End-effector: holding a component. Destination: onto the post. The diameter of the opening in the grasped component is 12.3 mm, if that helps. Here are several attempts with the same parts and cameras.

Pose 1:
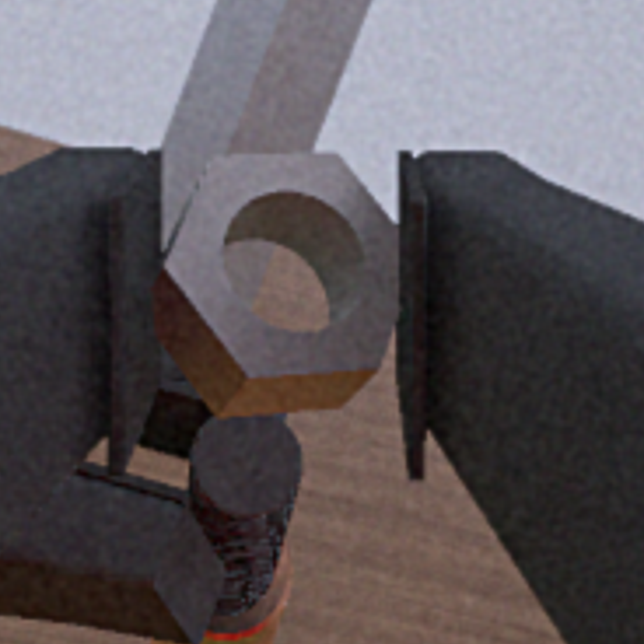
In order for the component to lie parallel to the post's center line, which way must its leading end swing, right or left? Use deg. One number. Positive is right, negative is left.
12

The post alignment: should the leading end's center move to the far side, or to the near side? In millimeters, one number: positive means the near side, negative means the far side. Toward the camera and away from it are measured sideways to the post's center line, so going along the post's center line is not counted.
2

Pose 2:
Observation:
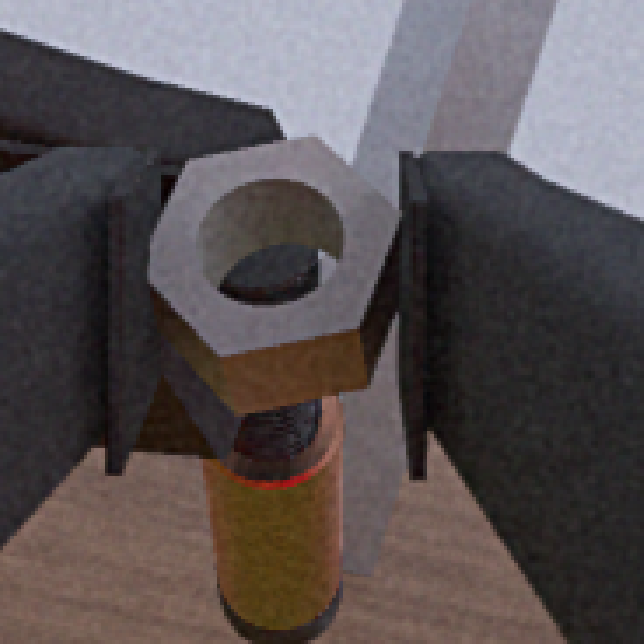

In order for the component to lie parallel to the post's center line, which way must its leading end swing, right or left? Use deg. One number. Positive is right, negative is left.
-5

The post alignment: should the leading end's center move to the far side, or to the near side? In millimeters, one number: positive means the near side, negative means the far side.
-12

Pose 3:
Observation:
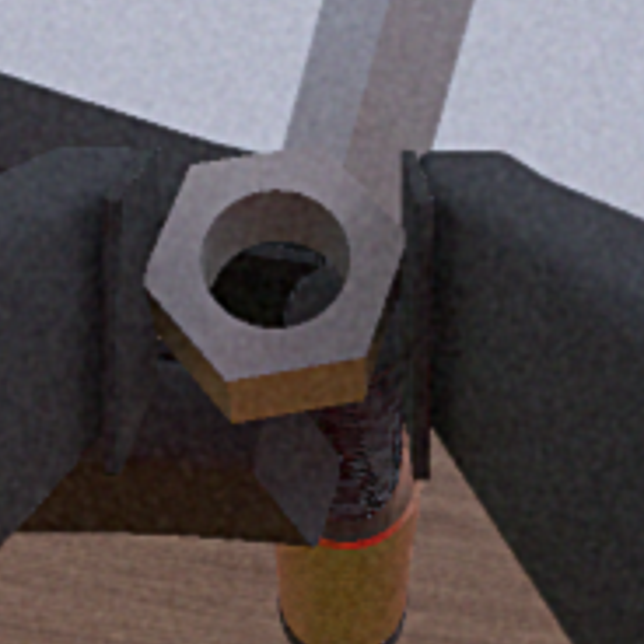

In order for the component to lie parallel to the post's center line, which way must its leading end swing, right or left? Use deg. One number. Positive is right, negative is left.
0

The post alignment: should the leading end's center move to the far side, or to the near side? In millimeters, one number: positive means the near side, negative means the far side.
0
